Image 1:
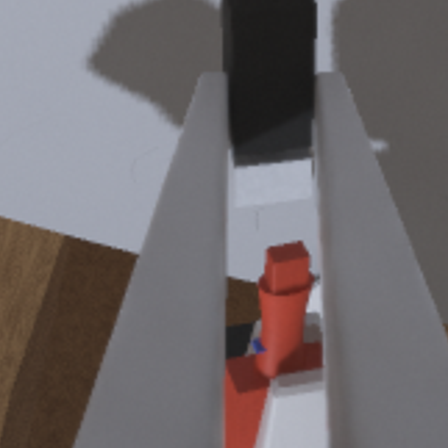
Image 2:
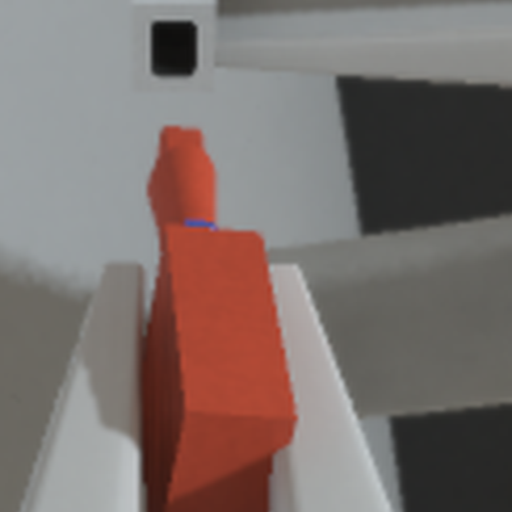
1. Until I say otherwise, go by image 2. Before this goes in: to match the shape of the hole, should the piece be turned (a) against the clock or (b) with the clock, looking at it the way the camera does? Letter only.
a
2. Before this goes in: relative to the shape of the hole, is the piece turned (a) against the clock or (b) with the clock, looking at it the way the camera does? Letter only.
b
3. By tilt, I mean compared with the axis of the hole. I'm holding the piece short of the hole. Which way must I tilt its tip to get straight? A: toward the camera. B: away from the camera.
A
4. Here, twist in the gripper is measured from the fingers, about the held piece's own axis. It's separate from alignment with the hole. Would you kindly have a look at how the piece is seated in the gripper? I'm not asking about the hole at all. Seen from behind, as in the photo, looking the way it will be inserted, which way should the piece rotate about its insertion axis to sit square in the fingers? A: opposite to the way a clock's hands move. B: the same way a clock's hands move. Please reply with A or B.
A
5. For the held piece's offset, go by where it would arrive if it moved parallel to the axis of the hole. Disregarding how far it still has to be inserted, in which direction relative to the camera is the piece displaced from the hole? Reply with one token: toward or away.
away
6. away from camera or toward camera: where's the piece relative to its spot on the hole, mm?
away from camera, 2 mm
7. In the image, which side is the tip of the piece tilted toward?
Left
